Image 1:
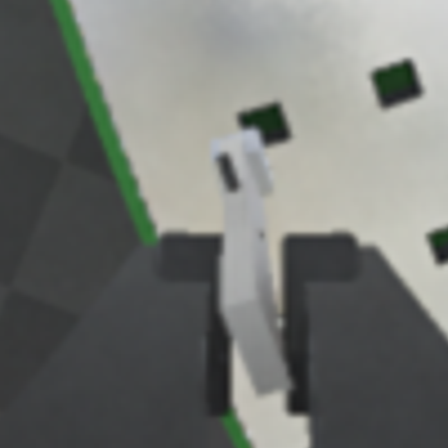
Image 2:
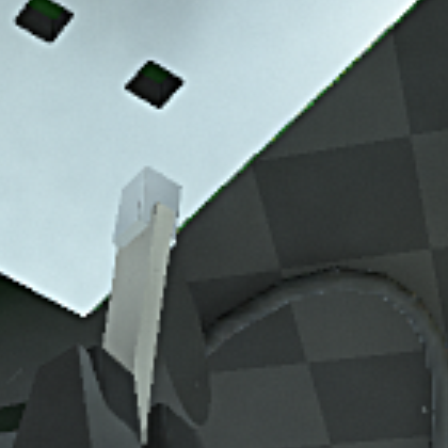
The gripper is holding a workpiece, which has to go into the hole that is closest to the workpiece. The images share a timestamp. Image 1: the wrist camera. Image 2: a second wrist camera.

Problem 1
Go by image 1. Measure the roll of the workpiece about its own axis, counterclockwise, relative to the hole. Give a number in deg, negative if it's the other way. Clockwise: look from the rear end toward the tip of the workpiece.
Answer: -1
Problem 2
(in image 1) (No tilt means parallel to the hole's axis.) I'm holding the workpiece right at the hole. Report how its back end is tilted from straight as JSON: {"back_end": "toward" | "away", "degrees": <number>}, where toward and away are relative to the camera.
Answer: {"back_end": "toward", "degrees": 4}
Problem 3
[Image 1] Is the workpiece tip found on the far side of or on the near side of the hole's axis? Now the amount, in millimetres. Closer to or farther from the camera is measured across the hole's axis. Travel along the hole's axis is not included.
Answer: near side, 2.5 mm
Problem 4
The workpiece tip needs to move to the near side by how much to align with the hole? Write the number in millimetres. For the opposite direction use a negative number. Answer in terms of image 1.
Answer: -2.5
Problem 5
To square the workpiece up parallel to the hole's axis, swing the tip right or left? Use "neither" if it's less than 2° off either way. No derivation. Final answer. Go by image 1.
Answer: neither
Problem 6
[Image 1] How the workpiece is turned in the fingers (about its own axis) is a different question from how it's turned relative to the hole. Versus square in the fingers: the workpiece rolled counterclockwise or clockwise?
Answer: counterclockwise
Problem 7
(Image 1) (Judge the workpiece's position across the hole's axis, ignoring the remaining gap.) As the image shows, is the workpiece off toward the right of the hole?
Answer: No
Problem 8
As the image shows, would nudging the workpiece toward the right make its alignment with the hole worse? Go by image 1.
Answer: No
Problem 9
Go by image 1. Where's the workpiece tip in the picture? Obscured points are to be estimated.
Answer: (240, 154)
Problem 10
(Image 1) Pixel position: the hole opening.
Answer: (264, 126)
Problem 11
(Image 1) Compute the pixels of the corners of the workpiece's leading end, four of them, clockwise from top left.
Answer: (209, 140), (255, 127), (270, 168), (224, 181)
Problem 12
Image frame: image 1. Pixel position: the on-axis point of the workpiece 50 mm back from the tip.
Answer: (256, 337)
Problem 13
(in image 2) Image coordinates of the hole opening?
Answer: (154, 84)
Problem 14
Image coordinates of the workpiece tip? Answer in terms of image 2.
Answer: (151, 187)
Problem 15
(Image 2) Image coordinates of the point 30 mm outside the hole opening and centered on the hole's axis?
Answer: (147, 236)
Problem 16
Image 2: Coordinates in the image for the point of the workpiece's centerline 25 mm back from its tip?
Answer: (128, 346)
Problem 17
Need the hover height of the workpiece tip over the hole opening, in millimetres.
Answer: 16.9 mm
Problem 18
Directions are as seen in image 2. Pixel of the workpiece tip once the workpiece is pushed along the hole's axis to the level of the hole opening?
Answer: (155, 108)
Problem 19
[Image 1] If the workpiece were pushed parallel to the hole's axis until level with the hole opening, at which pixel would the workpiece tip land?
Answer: (239, 111)
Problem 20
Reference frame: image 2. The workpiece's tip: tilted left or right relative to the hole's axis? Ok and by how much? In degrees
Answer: right, 4°
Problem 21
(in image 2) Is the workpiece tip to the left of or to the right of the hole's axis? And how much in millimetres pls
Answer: right, 0.2 mm
